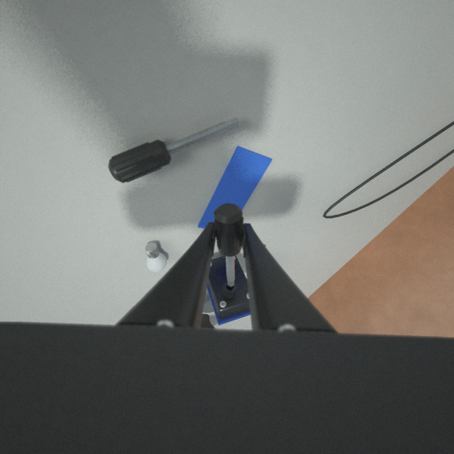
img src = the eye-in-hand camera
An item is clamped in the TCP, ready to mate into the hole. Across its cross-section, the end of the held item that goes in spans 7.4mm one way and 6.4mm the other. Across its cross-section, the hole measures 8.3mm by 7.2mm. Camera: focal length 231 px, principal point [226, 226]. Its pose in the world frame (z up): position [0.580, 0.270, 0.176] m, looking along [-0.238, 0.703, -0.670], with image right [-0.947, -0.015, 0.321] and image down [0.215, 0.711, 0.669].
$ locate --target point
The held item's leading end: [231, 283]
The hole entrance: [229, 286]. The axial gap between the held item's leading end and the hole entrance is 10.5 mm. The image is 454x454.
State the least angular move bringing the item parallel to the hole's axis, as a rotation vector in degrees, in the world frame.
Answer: [3, 0, -4]
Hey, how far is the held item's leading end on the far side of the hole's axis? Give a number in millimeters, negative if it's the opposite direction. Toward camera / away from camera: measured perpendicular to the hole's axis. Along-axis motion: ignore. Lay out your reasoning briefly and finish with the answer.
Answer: Tip at [231, 283], hole at [229, 286]
Gap along the axis ≈ 10.5 mm
Pushed straight in, it lands at [230, 289]
Its miss has a component of 2.2 px toward the camera
Scale that way ≈ 0.89 px/mm
Offset = 2.2 / 0.89 = 2.5 mm
So: -2.5
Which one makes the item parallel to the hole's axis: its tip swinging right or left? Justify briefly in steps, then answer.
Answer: Tip at [231, 283]
50 mm back along its center line: [229, 253]
If it were straight, that would be at [232, 250]
The difference has a component of 2.7 px left
At about 1.24 px/mm, that's 2.7 / 1.24 = 2.2 mm
Its back end leans asin(2.2 / 50) = 3° that way, so its tip points right
So: left
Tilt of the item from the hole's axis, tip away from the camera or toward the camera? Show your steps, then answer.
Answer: Tip at [231, 283]
50 mm back along its center line: [229, 253]
If it were straight, that would be at [232, 250]
The difference has a component of 3.5 px toward the camera
At about 0.96 px/mm, that's 3.5 / 0.96 = 3.6 mm
Its back end leans asin(3.6 / 50) = 4° that way, so its tip points away from the camera
So: away
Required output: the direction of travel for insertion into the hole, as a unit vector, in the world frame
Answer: [0.00, 1.00, 0.00]
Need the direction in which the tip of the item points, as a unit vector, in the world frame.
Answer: [-0.07, 1.00, -0.05]
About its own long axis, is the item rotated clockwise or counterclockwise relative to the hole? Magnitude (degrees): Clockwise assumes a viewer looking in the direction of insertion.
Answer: Hard to tell from this view: somewhere between 45° clockwise and 9° clockwise. A closer look or another angle would help.
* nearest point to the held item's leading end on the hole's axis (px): [230, 281]
